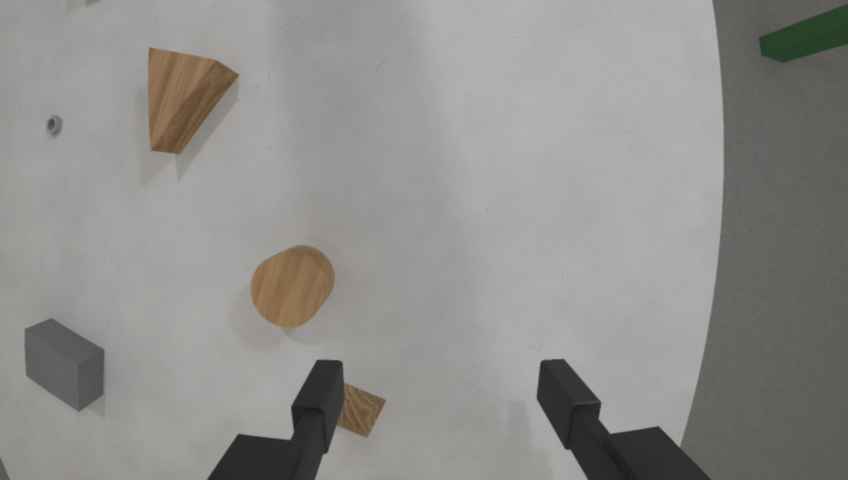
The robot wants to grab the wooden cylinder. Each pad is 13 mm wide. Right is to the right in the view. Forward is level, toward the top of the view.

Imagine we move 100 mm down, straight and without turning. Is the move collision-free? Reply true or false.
true
